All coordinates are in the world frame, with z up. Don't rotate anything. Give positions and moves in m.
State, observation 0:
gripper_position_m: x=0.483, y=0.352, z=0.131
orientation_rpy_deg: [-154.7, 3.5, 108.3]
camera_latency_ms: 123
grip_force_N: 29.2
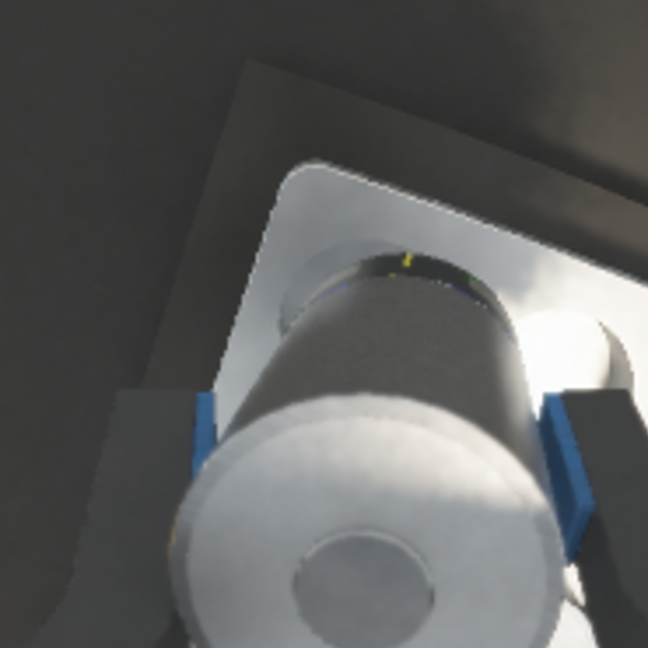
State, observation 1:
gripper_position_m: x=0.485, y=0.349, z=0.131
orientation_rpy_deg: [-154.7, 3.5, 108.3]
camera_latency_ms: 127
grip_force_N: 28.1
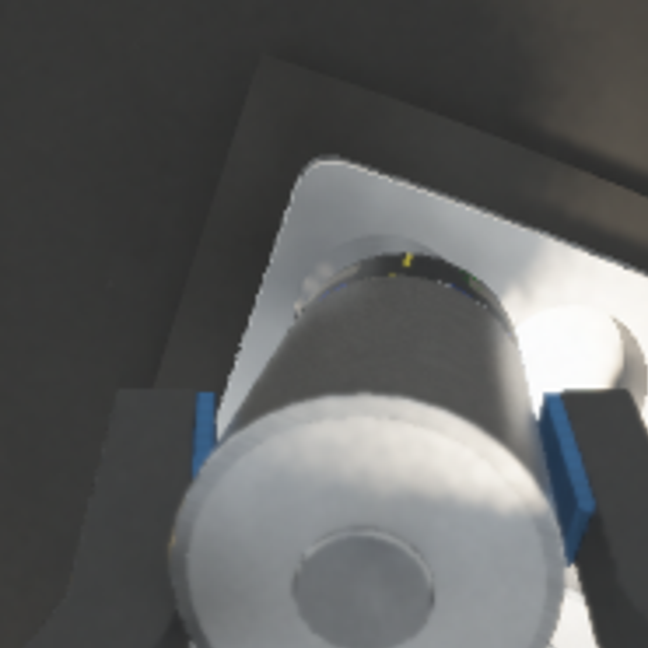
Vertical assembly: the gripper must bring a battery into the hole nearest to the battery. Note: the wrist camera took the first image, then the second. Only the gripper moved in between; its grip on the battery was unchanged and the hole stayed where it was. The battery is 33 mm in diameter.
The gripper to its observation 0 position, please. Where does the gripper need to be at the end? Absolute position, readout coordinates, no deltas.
x=0.483, y=0.352, z=0.131
